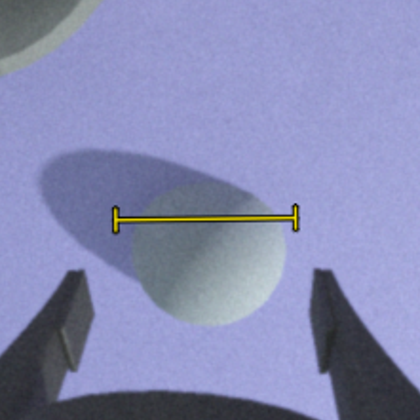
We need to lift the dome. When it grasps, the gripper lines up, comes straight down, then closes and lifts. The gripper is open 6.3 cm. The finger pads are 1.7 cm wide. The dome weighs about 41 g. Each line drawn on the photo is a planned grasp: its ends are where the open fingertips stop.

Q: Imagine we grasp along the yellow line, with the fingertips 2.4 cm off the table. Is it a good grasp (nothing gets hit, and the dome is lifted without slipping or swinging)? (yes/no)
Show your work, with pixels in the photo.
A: Open fingertips: (115, 220) and (295, 218)
Way in: clear.
Between the pads: nothing. They close 0.1 cm to the side of it.
Answer: no
